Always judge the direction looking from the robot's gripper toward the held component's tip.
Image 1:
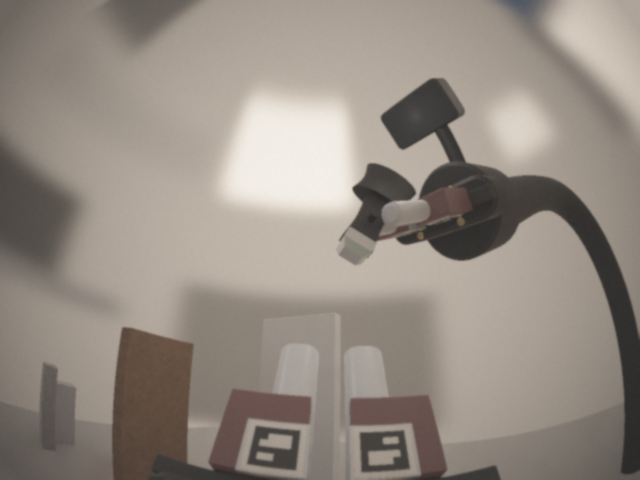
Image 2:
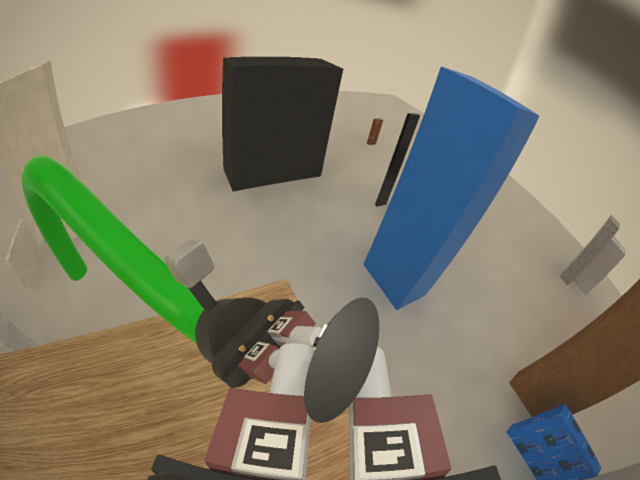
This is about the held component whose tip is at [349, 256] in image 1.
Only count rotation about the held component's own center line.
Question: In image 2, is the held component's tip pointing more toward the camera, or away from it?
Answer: Away
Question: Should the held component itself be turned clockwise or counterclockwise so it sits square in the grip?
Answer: Counterclockwise
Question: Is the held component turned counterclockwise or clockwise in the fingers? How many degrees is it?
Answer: 19° clockwise
